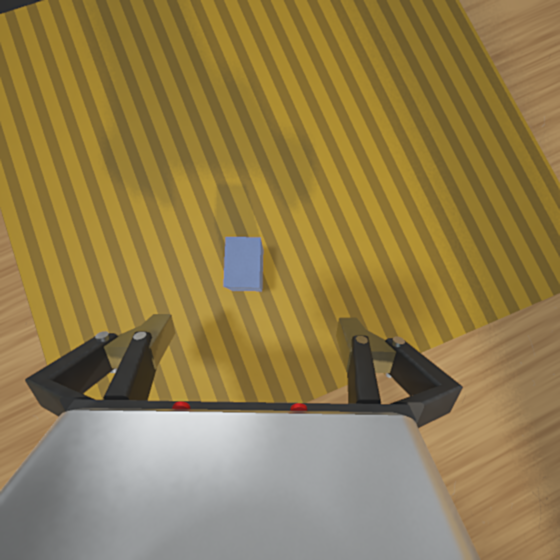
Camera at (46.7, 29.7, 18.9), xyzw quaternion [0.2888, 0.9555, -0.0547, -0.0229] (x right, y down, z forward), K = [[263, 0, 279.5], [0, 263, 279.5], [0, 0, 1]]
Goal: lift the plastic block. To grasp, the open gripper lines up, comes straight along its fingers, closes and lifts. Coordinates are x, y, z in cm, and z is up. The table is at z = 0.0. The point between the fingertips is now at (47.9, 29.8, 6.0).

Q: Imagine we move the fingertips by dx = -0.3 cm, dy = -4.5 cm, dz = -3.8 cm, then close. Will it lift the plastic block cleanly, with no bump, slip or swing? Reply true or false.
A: true
